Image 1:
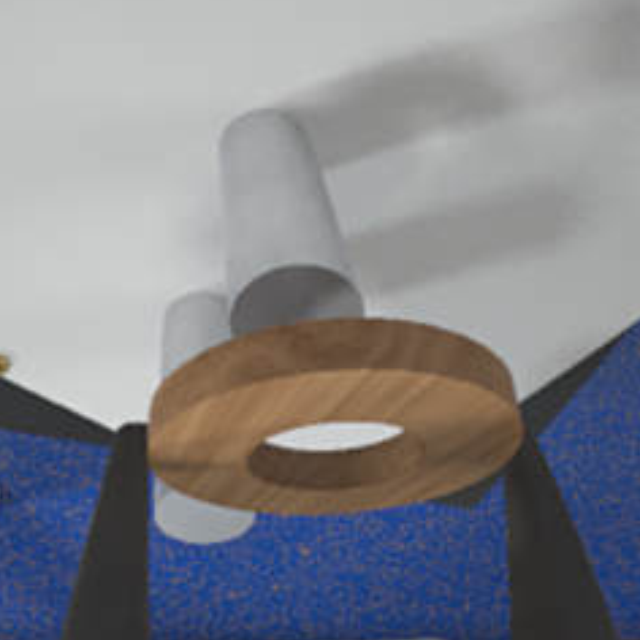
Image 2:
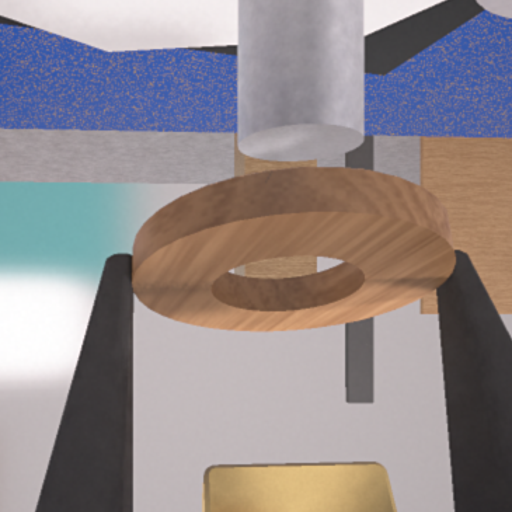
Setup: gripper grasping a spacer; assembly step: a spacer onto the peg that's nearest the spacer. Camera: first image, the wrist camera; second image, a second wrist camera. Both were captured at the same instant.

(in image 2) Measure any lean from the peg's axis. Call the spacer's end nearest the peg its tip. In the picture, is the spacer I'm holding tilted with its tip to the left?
Yes

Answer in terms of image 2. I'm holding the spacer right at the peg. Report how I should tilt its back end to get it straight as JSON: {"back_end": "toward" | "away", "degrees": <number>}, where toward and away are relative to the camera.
{"back_end": "away", "degrees": 18}

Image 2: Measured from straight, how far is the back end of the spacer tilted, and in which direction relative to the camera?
18°, toward the camera

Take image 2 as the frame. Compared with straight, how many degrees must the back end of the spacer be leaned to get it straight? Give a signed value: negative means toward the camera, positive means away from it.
+18°

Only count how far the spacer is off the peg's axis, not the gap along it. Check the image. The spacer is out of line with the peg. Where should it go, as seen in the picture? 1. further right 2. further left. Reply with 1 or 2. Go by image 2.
1

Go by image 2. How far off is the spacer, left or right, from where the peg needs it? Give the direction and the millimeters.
2.4 mm left

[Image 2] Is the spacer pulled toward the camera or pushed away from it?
pulled
